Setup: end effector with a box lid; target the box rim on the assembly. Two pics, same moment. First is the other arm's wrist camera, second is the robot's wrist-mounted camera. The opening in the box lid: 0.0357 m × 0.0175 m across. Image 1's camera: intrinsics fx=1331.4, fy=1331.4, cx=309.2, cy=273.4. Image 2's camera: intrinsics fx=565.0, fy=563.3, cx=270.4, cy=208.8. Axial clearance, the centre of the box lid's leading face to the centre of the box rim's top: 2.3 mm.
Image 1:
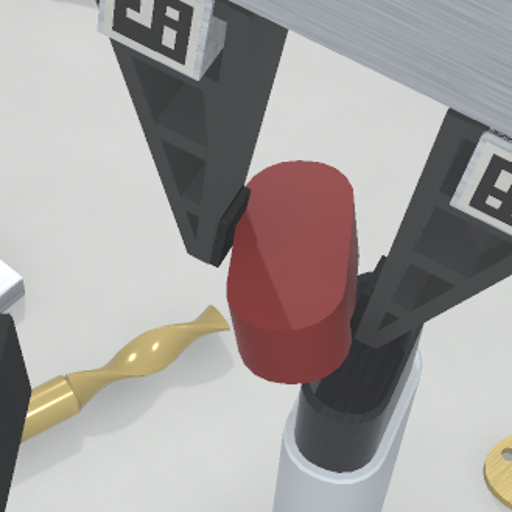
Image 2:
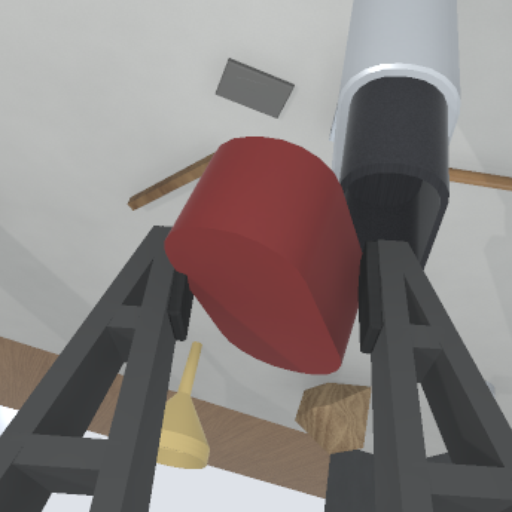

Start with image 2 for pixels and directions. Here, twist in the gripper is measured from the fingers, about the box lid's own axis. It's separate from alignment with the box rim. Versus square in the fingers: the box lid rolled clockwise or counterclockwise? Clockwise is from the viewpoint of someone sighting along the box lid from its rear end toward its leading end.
counterclockwise

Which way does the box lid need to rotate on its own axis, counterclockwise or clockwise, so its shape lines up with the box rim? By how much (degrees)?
clockwise, 17 deg

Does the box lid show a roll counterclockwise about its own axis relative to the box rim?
yes

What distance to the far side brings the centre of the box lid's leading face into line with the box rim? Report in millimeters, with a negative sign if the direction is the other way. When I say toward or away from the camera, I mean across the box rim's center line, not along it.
2.9

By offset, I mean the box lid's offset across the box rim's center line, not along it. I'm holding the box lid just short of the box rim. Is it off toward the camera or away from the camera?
It's off toward the camera.

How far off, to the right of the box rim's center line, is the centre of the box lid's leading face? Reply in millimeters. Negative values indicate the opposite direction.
-14.6

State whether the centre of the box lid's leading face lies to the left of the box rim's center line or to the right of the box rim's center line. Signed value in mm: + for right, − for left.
-14.6

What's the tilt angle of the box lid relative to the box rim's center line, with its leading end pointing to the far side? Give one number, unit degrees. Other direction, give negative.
0
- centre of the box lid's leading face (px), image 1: (300, 297)
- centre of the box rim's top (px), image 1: (365, 344)
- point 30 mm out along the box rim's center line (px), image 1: (386, 249)
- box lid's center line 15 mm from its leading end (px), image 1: (292, 246)
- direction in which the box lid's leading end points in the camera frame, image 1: [0.09, 0.62, 0.78]
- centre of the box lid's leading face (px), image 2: (294, 224)
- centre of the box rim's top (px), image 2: (383, 233)
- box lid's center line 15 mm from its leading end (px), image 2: (261, 302)
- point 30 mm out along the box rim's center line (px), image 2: (371, 415)
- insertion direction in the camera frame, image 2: [0.17, -0.78, 0.60]
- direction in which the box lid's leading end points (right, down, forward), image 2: [0.34, -0.76, 0.56]
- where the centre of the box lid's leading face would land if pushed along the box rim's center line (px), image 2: (296, 212)
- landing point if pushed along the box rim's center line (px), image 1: (299, 304)
